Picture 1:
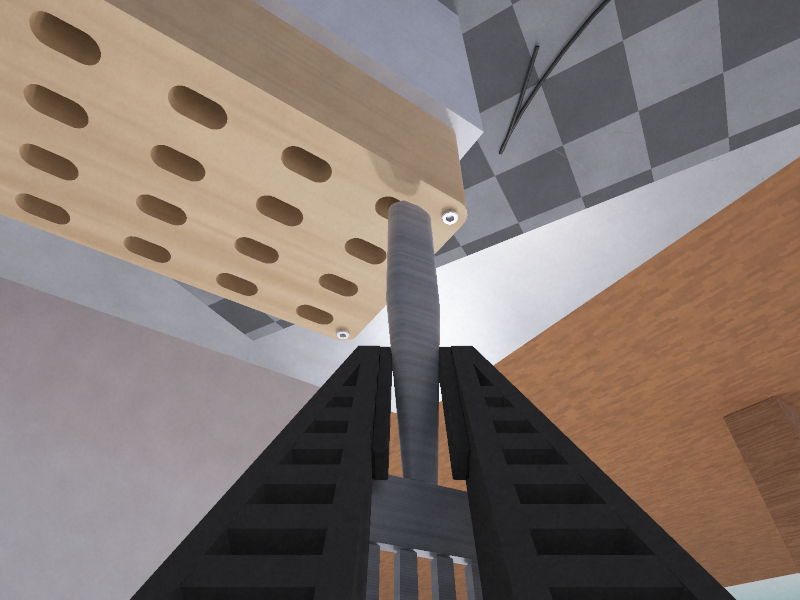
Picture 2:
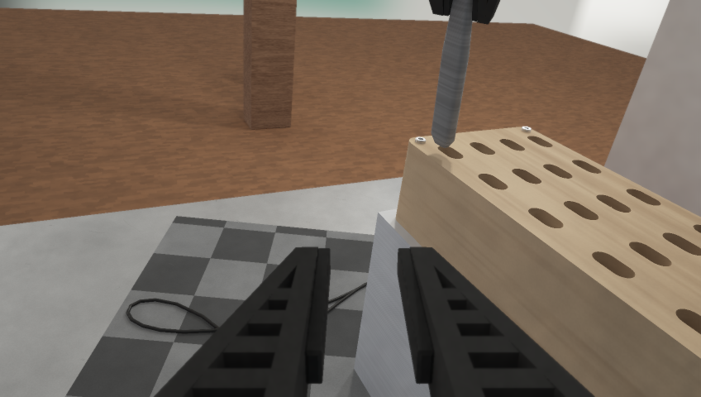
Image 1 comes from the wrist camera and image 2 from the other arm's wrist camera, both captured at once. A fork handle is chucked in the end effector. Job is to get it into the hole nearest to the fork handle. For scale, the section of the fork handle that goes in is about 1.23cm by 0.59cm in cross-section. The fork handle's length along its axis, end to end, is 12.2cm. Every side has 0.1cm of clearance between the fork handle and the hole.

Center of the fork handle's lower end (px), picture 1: (409, 208)
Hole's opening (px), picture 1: (397, 212)
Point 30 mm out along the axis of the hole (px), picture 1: (396, 285)
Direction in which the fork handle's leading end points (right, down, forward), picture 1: [-0.01, -0.64, 0.77]
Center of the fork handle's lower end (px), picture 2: (441, 144)
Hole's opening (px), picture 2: (450, 152)
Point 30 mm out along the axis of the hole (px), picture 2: (464, 88)
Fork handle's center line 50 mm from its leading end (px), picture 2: (458, 31)
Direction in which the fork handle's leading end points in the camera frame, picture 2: [-0.03, 0.81, 0.58]
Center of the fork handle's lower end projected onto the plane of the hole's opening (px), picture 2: (439, 153)
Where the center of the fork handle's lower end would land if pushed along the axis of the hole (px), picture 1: (409, 198)
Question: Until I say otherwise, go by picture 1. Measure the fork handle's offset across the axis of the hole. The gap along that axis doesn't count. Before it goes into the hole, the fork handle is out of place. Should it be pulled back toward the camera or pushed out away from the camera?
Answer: Pushed out
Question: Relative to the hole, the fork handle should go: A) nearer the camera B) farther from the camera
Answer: B
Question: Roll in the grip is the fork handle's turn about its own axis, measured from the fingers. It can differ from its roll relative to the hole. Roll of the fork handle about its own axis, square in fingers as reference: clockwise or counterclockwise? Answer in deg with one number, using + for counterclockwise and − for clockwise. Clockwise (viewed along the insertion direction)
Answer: -23
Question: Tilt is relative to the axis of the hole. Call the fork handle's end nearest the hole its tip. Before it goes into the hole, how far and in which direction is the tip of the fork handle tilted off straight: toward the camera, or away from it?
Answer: 8° away from the camera
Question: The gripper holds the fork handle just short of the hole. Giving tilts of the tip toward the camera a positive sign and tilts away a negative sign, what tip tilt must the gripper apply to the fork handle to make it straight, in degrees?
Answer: +8°
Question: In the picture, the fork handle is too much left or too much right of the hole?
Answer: Too much right
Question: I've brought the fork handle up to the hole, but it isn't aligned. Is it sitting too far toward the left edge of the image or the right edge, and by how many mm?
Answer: The right edge, 3.4 mm
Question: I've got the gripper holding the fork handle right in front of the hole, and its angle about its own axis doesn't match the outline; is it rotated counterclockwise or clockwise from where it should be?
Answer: It's rotated 10° counterclockwise from where it should be.
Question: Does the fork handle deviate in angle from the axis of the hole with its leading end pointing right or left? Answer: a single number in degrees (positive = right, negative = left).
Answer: -1
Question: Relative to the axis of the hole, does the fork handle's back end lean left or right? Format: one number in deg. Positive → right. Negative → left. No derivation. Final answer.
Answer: 1
